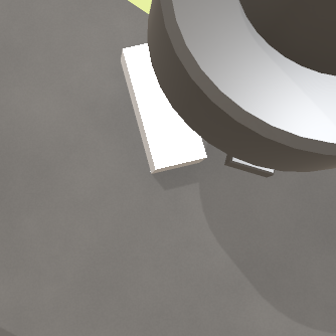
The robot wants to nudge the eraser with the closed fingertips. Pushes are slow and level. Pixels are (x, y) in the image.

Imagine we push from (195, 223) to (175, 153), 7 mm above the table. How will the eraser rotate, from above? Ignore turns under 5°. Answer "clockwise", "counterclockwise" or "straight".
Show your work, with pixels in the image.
In the image, it goes mostly up.
The center of mass is at (161, 105).
The push's line passes through the center of mass.
Pushing up, through the center of mass, slides it with almost no turn.
Answer: straight
